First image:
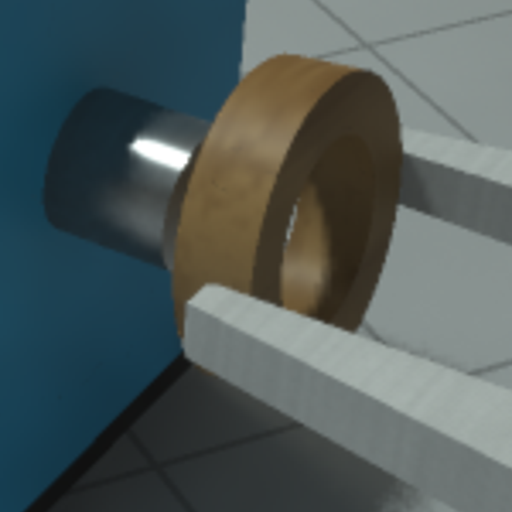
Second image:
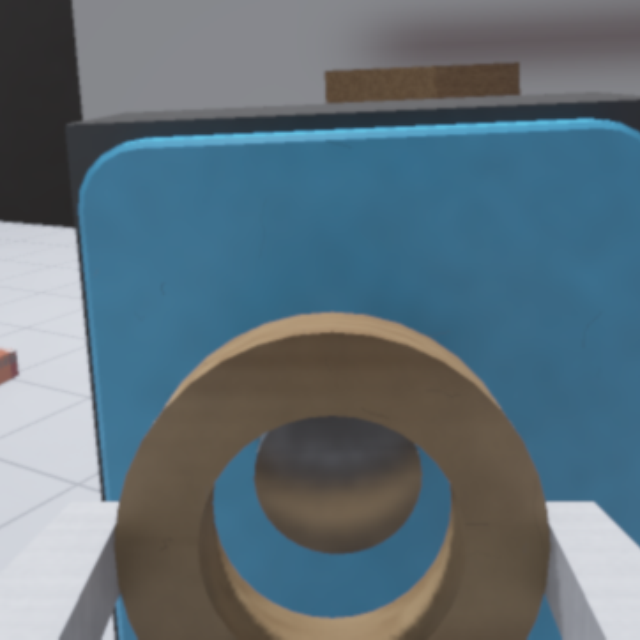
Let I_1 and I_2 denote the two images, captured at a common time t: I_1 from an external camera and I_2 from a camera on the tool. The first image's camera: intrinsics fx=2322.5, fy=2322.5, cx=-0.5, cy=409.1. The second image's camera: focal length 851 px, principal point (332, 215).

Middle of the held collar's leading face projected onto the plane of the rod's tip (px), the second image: (332, 469)
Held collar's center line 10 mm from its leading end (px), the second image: (332, 545)
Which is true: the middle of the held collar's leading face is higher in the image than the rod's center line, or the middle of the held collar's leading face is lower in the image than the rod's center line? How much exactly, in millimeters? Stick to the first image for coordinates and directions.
0 mm
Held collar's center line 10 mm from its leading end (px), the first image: (325, 234)
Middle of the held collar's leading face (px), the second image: (332, 503)
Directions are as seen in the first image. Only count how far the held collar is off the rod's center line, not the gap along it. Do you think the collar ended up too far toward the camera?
Yes
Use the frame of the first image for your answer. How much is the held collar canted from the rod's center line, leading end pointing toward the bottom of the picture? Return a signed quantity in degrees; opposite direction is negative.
5
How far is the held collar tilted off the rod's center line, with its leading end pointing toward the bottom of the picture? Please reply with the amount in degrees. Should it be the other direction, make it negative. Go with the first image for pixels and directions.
5
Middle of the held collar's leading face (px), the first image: (253, 216)
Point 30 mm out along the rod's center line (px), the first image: (414, 278)
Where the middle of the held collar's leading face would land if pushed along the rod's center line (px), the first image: (198, 196)
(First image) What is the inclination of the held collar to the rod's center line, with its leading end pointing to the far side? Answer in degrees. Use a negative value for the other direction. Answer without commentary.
3
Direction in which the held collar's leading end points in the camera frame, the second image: [0.00, -0.06, 1.00]
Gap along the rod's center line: 8 mm
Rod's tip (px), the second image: (338, 477)
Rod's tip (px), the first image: (200, 201)
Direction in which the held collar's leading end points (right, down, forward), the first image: [-0.83, -0.26, 0.48]
